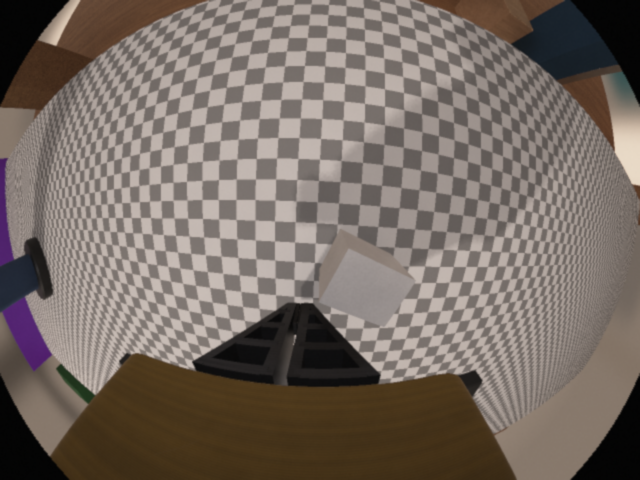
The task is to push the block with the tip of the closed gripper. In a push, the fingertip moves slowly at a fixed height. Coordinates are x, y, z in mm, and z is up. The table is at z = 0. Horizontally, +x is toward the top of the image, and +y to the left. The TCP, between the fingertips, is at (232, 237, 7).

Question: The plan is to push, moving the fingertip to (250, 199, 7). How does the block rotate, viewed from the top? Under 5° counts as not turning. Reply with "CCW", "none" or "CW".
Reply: CCW

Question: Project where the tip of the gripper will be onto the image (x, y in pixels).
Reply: (379, 274)

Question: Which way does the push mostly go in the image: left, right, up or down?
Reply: right

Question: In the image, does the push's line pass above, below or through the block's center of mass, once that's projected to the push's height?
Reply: Below it

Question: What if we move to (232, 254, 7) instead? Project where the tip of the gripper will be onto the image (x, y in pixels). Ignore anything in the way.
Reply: (267, 307)

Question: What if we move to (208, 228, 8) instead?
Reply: (317, 346)

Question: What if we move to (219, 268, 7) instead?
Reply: (245, 324)

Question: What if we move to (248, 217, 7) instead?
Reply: (341, 279)

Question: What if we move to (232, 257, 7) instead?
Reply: (260, 306)
